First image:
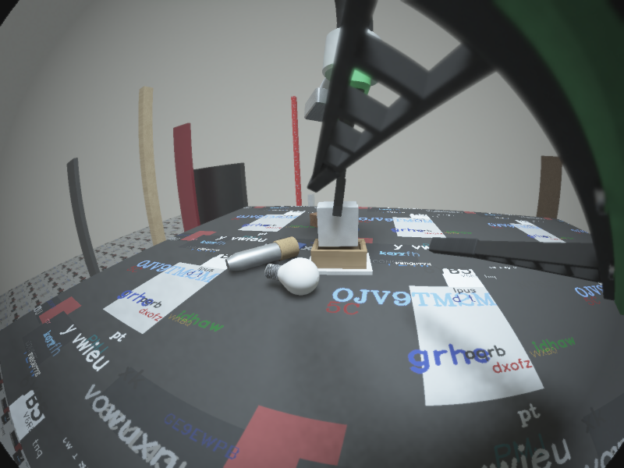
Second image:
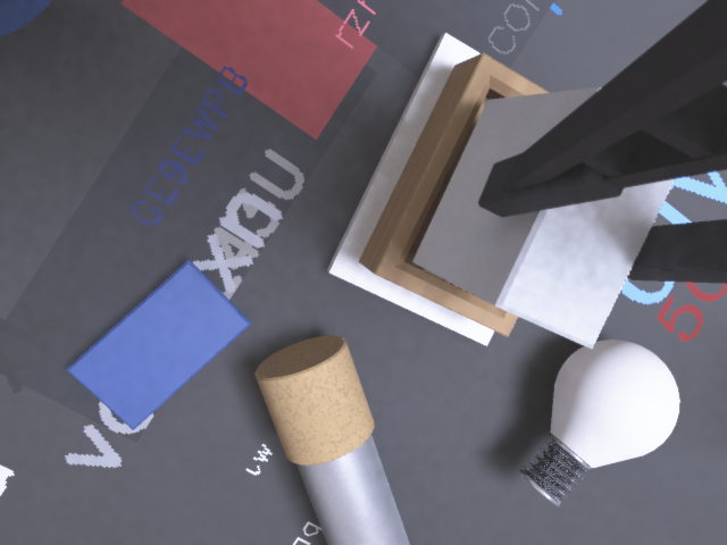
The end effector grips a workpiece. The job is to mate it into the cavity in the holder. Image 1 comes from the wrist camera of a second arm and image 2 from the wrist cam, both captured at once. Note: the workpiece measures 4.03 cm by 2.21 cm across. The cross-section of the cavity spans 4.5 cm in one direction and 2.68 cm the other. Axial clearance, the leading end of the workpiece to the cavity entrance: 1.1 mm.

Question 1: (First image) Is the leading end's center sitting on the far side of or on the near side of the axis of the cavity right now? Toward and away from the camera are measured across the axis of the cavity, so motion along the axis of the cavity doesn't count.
Far side
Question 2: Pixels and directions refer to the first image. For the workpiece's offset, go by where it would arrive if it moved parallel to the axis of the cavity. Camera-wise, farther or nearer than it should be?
Farther
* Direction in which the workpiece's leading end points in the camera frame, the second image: [-0.27, -0.20, 0.94]
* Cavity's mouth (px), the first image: [339, 244]
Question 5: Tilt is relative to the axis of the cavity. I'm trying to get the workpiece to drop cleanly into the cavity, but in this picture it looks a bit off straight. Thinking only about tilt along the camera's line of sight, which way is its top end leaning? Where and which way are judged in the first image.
Toward the camera
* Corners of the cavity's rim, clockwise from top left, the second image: [493, 86], [585, 140], [500, 308], [406, 262]
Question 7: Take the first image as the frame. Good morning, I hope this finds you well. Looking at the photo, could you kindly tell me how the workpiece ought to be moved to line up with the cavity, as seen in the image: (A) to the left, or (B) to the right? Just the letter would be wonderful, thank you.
B
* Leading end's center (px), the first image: [338, 242]
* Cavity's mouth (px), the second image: [496, 201]
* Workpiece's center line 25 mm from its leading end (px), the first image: [337, 220]
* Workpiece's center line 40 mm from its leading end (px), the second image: [589, 222]
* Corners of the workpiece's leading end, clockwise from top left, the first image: [320, 239], [355, 238], [356, 246], [319, 246]
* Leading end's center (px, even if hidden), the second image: [487, 201]
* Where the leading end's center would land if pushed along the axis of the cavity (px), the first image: [338, 243]
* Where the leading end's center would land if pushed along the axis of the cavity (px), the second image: [485, 200]
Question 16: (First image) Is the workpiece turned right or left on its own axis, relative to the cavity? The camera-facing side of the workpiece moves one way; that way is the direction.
Right
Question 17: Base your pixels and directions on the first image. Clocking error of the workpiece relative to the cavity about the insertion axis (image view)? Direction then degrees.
CCW 1.6 deg
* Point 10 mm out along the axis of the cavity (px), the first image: [339, 235]
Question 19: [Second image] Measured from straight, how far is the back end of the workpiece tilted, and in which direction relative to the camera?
4.4°, away from the camera
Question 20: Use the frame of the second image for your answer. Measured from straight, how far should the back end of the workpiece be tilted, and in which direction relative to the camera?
4.4°, toward the camera
